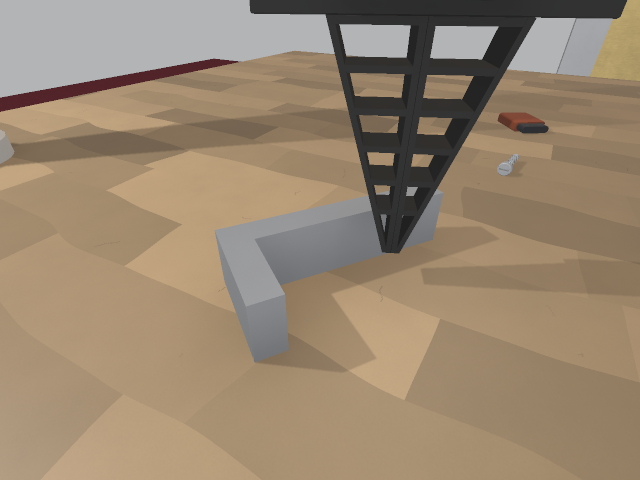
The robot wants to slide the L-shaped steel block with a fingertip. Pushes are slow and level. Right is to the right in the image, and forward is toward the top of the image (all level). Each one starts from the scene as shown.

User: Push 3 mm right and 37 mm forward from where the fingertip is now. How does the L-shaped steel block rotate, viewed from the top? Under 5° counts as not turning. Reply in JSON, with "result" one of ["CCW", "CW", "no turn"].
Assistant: {"result": "CCW"}

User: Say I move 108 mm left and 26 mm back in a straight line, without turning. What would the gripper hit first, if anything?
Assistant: The L-shaped steel block

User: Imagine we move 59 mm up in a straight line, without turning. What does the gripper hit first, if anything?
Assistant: Nothing

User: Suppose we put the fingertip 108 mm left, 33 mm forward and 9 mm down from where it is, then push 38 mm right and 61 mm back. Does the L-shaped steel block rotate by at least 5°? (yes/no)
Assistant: yes

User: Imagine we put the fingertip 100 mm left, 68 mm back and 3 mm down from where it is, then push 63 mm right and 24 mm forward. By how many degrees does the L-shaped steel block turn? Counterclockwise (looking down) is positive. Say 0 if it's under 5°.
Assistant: 22

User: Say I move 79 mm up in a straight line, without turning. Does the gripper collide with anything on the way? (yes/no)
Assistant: no

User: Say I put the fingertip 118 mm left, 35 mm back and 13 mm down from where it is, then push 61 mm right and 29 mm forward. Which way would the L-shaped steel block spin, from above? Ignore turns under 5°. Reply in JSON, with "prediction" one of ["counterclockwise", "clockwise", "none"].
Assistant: {"prediction": "none"}

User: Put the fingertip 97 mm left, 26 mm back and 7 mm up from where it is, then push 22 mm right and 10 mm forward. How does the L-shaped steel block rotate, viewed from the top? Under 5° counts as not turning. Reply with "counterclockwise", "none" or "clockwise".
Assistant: none

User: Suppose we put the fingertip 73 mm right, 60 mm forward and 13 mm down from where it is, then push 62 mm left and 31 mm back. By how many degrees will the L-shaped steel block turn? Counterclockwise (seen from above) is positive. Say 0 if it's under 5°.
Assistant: 0

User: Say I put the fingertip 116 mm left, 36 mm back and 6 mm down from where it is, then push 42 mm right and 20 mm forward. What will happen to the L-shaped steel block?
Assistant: It slides along with almost no turn.

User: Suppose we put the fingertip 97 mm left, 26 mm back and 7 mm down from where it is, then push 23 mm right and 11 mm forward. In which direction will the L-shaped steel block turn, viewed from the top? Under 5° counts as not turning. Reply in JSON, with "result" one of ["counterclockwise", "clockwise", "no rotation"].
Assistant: {"result": "no rotation"}

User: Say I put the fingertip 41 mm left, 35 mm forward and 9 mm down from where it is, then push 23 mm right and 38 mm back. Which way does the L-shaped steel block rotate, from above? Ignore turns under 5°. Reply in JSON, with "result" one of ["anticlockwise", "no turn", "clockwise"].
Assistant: {"result": "clockwise"}

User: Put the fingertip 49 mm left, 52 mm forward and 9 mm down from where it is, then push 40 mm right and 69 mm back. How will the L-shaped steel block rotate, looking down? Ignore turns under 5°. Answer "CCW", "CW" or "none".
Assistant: CW

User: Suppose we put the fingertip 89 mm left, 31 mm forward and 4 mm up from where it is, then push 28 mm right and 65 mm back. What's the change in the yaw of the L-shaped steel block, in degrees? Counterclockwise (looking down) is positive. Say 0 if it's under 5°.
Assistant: 31

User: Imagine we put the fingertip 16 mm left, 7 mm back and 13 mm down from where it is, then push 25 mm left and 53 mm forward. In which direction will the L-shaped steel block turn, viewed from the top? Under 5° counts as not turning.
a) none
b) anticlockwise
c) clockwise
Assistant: b

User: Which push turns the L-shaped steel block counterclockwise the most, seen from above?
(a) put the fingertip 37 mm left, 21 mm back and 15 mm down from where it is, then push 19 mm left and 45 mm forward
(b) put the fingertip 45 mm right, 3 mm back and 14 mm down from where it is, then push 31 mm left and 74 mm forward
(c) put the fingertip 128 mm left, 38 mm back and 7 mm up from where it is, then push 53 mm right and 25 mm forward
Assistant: (b)
